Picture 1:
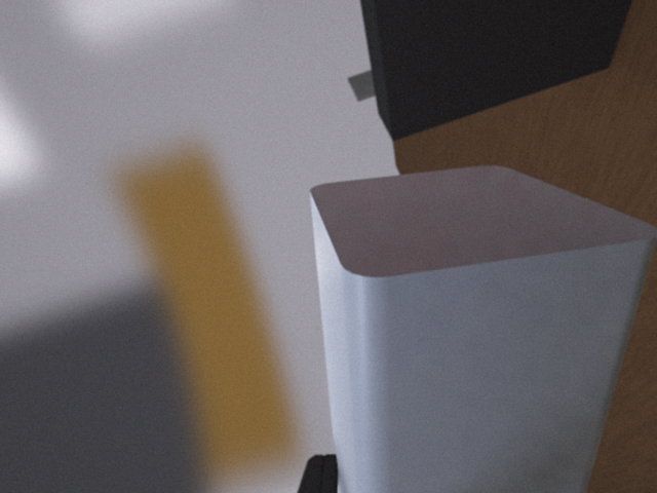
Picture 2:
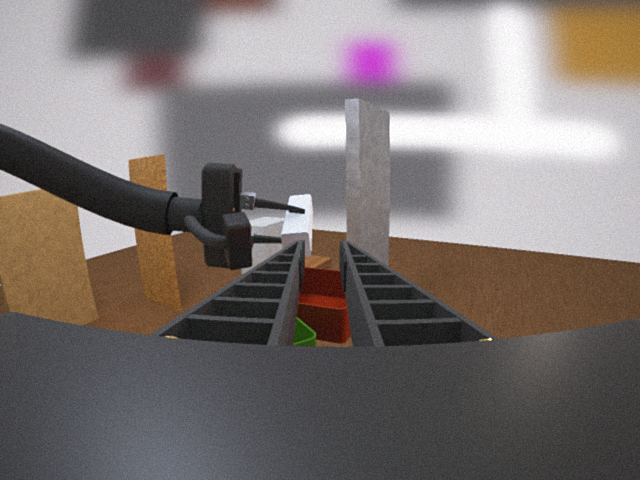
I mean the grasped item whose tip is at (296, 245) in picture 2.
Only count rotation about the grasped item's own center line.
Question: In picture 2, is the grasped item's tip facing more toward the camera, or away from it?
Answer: toward

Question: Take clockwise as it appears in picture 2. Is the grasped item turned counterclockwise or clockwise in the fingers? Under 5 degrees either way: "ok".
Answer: counterclockwise
